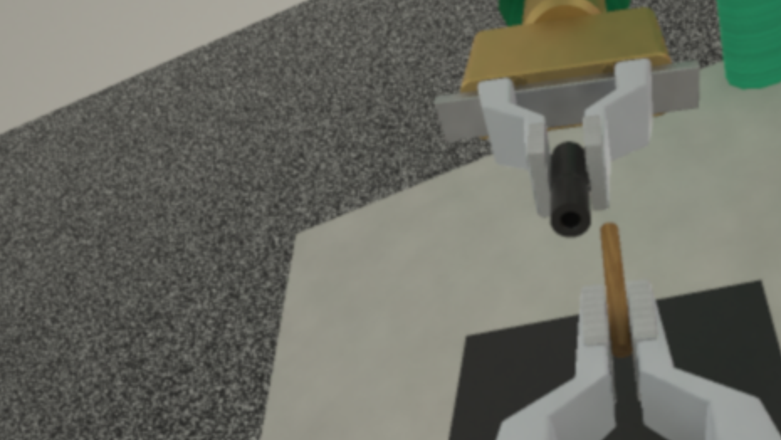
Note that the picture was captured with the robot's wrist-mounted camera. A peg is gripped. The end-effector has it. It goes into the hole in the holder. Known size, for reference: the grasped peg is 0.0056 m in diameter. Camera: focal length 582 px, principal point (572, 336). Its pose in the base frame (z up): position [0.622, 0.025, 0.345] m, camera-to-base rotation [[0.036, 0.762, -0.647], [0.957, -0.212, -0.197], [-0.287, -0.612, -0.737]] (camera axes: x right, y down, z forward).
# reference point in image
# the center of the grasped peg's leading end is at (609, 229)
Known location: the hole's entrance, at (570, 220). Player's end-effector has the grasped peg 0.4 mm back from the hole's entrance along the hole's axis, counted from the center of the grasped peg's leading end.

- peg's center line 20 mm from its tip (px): (614, 277)
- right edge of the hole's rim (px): (580, 220)
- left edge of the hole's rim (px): (560, 221)
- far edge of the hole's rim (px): (571, 229)
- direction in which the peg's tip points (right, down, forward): [-0.03, -0.79, 0.61]
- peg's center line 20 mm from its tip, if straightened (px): (613, 272)
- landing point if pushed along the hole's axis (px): (609, 228)
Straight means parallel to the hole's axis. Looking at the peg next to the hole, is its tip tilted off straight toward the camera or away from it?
Its tip is tilted off toward the camera.
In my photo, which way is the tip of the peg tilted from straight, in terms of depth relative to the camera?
Toward the camera
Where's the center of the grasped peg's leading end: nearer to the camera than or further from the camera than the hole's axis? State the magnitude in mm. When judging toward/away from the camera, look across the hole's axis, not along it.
3.7 mm further
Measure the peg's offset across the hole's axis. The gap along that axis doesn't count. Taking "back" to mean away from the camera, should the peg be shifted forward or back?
forward
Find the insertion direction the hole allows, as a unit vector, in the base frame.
[-1.00, 0.00, -0.06]
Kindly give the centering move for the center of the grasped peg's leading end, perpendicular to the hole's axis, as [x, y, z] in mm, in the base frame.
[-0.4, -10.3, 6.1]
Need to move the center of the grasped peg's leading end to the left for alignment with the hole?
yes
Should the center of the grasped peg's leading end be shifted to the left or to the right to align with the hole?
left
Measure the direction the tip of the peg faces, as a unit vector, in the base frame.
[-1.00, 0.02, 0.04]
